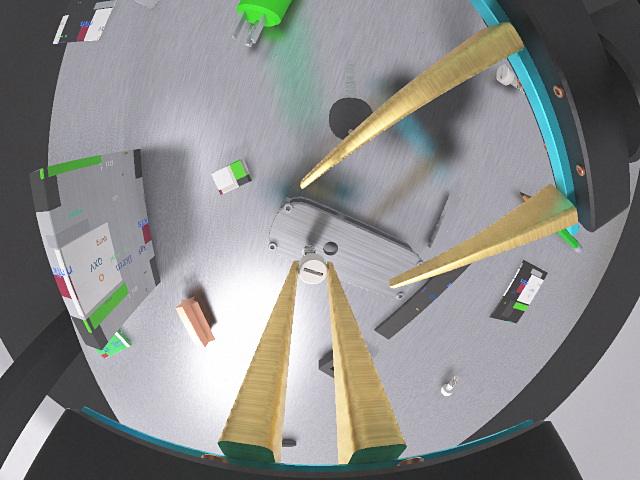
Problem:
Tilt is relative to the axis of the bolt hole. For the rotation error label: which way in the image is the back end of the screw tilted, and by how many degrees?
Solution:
Right, 6.1°

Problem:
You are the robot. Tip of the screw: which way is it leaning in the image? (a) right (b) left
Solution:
b

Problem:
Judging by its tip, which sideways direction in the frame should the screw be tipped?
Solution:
Right

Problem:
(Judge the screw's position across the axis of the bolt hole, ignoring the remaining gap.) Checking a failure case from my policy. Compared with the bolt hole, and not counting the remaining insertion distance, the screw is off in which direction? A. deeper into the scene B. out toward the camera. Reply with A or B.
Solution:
B

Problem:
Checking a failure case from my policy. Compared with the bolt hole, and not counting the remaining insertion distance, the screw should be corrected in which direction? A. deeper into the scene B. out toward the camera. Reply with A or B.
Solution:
A

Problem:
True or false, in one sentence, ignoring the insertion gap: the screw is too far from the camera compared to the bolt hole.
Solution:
False, it is not too far from the camera.

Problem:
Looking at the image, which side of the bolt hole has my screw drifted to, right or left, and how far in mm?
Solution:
Left, 13.5 mm

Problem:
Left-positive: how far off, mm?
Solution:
13.5 mm

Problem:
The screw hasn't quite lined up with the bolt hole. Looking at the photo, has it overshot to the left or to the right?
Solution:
It has overshot to the left.
